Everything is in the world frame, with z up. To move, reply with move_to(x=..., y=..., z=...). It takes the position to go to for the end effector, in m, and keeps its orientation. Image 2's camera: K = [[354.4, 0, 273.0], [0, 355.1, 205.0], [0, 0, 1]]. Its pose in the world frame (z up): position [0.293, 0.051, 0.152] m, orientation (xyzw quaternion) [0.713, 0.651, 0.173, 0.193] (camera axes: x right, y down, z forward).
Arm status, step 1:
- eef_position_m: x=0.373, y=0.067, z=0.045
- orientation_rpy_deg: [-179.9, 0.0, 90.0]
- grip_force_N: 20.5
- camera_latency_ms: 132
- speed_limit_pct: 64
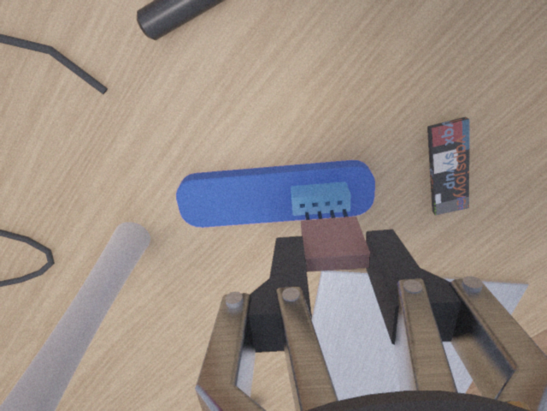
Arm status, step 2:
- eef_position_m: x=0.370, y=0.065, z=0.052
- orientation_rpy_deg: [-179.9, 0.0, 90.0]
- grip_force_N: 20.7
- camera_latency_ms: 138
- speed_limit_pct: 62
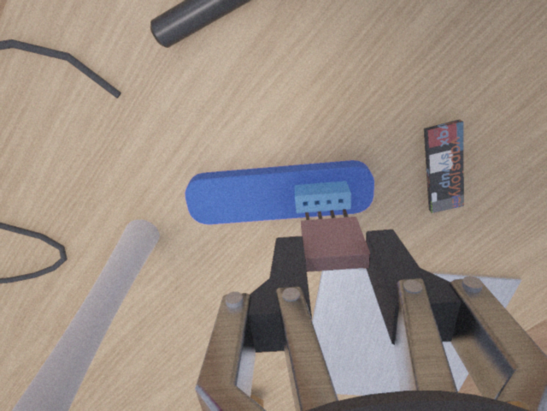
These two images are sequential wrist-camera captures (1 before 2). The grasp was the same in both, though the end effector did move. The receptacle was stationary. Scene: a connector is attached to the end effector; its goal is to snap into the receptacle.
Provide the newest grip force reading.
20.7 N

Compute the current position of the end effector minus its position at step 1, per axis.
x=-0.003, y=-0.002, z=0.007

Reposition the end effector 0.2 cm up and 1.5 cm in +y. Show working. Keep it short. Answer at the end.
Now at x=0.370, y=0.065, z=0.052
Move by x=0.000, y=0.015, z=0.002
x: 0.370 + 0.000 = 0.370
y: 0.065 + 0.015 = 0.080
z: 0.052 + 0.002 = 0.054
=> move_to(x=0.370, y=0.080, z=0.054)
